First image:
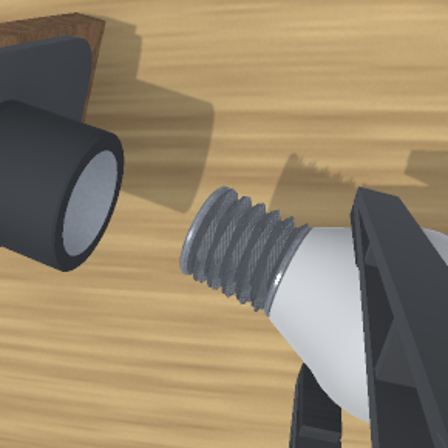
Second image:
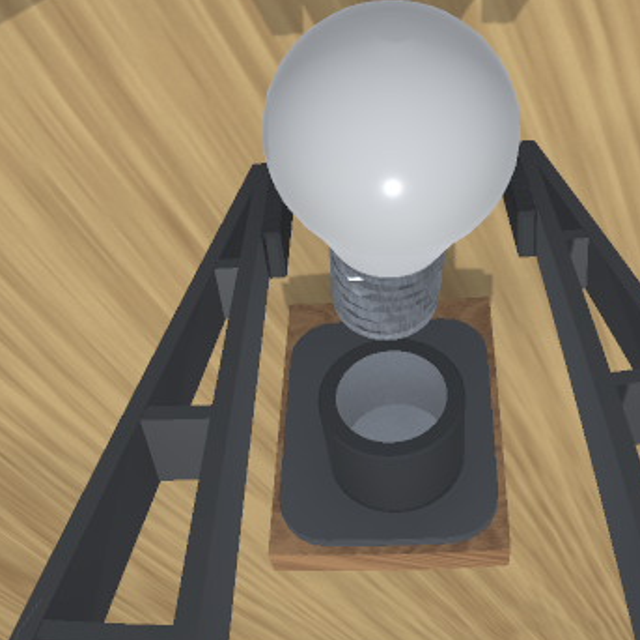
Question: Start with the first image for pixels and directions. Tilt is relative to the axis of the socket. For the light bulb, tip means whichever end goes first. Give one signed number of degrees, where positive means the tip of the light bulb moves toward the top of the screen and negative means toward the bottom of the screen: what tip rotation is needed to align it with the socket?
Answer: -6

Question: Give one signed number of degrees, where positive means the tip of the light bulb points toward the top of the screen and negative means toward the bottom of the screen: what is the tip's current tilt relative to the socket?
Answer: 6

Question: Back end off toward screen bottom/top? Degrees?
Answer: Toward screen bottom, 6°

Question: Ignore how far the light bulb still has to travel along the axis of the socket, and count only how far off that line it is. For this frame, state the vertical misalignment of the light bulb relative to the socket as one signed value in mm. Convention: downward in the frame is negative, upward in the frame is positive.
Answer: +2.5 mm

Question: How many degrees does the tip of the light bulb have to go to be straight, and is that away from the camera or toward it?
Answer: 2°, toward the camera

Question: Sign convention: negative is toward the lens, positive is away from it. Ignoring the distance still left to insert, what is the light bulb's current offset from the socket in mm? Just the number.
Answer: 5.6
